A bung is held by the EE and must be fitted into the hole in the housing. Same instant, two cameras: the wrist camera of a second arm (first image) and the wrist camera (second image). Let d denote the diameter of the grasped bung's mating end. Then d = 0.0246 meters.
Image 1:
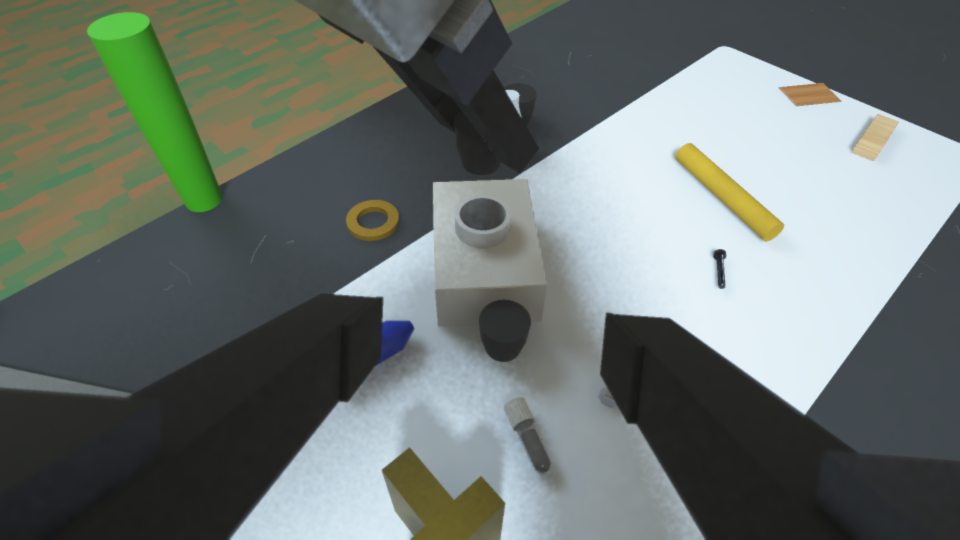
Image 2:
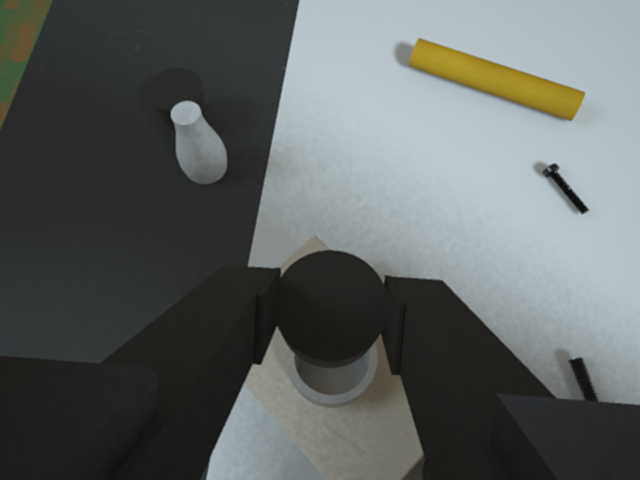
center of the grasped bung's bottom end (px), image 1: [481, 162]
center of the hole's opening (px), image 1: [482, 213]
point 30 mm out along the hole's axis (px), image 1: [483, 170]
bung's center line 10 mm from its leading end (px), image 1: [481, 145]
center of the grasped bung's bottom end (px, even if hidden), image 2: [328, 330]
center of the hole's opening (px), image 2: [331, 356]
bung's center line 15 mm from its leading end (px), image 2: [329, 314]
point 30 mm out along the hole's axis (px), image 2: [332, 332]
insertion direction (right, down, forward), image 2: [0.01, 0.42, 0.91]
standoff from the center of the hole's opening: 35 mm
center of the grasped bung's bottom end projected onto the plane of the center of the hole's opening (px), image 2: [328, 358]
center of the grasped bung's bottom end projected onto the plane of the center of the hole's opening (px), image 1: [480, 213]
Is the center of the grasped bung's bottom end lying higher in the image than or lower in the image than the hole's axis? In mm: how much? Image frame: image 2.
1 mm lower
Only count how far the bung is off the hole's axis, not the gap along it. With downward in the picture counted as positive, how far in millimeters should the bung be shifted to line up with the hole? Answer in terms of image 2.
-1 mm
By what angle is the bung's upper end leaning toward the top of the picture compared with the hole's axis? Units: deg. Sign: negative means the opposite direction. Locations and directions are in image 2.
-0.1
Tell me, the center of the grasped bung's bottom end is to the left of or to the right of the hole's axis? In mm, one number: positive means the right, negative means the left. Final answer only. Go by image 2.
-1
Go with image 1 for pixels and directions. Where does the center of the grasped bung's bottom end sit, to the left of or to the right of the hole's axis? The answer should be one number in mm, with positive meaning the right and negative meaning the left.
-1
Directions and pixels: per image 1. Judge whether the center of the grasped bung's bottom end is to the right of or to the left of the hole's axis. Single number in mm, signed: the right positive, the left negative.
-1
